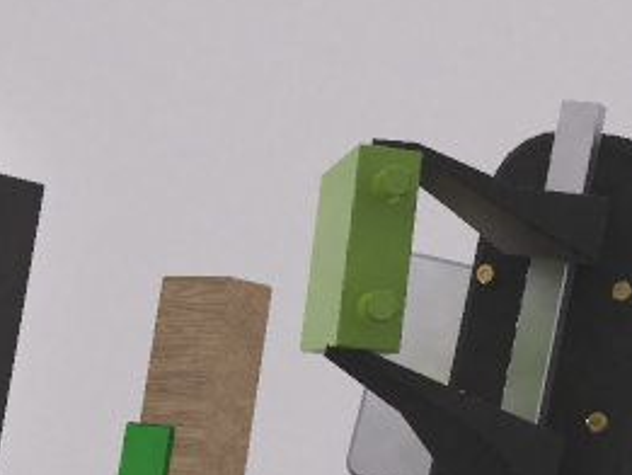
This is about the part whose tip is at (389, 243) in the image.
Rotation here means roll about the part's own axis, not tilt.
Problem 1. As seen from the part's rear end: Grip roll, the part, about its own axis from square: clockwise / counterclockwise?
clockwise

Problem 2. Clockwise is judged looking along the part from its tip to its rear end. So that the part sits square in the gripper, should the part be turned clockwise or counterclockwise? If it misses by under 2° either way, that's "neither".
clockwise
